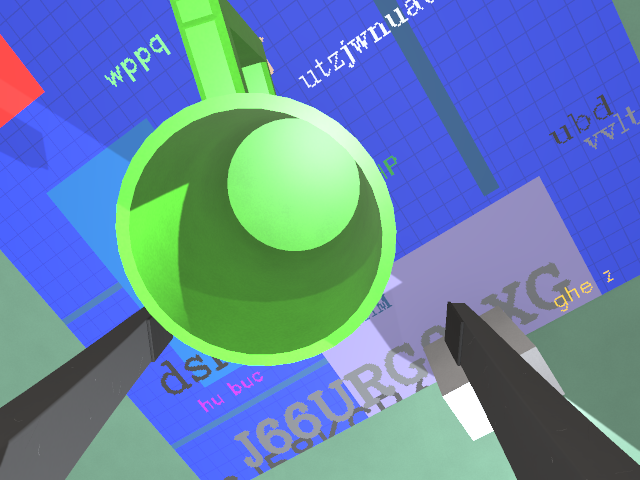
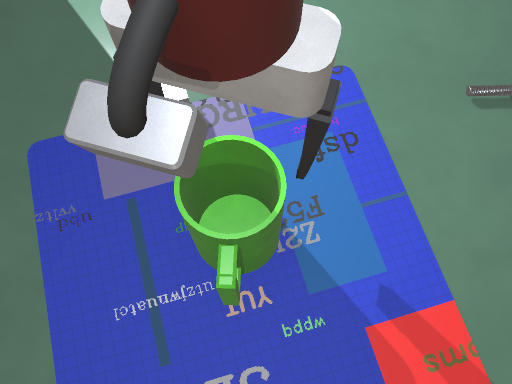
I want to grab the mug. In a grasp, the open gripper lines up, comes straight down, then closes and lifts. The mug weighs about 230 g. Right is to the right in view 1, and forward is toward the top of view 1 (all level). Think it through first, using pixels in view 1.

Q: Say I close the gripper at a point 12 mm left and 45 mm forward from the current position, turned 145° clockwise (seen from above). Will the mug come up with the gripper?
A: Open fingertips: (159, 273) and (396, 104)
Their height above the table: 73 mm
Way in: clear.
The fingers overlap it by 32 mm from their tips.
Width at the pads: 70 mm
Once gripped, the pads press on it head-on.
Weight: about 230 g
Center of mass: (278, 186), 3 mm horizontally from the middle of where it's gripped
The pads can hold that.
Answer: Yes
